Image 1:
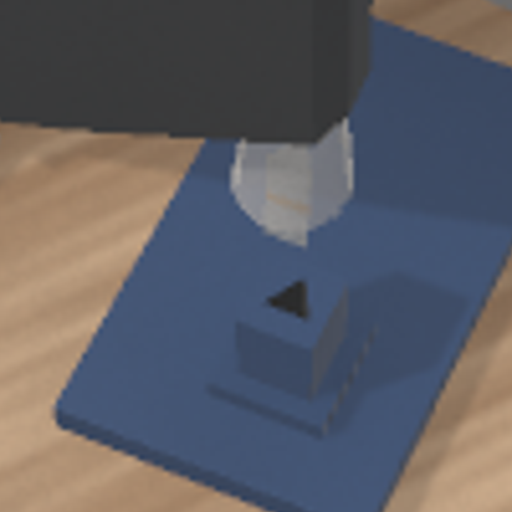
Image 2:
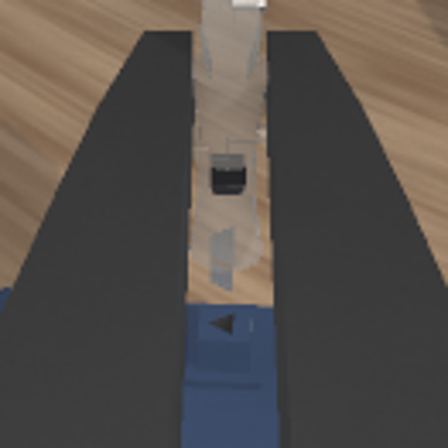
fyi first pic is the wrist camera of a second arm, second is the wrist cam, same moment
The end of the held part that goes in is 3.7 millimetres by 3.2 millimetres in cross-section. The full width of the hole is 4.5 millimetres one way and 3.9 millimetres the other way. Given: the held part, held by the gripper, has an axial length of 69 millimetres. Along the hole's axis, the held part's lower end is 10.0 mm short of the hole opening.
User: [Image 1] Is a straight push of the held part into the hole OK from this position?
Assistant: Not yet. Turn the held part 2.7° clockwise, as seen from its upper end. Then guide it straight in.
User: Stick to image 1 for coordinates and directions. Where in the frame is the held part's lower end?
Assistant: (290, 230)
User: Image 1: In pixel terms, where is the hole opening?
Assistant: (292, 300)
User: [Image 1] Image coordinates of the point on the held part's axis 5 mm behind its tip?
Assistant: (292, 194)
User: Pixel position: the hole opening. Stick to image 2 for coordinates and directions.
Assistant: (224, 323)
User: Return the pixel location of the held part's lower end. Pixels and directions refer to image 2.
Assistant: (225, 283)
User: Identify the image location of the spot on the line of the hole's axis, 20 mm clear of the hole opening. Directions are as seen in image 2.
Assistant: (224, 236)
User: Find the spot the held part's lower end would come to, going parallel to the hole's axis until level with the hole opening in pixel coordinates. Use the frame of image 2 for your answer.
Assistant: (225, 324)
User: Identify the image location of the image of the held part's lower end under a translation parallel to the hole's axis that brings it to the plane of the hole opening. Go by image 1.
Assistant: (289, 300)
